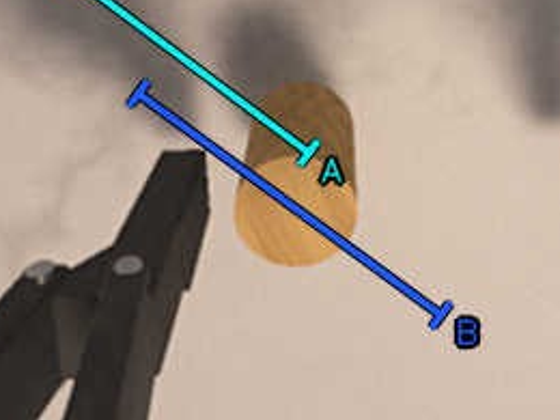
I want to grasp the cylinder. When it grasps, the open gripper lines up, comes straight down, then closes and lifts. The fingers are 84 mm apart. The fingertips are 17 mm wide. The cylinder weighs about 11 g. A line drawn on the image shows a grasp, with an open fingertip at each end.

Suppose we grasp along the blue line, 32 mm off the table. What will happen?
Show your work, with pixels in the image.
Open fingertips: [138, 93] and [441, 315]
Way in: clear.
The fingers overlap it by 3 mm from their tips.
Width at the pads: 25 mm
Once gripped, the pads press on it head-on.
Weight: about 11 g
Center of mass: [299, 166], 1 mm horizontally from the middle of where it's gripped
The pads can hold that.
Answer: It's held firmly, and lifts cleanly.
